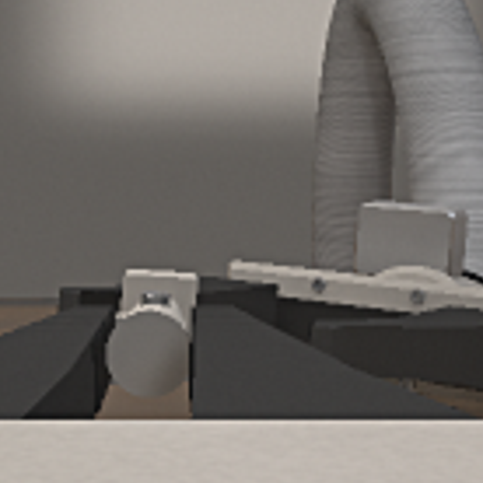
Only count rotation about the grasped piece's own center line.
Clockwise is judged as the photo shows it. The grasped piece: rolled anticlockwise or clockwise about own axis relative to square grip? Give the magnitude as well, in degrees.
clockwise, 4°

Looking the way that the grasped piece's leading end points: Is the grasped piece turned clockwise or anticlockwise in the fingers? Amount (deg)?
clockwise, 4°
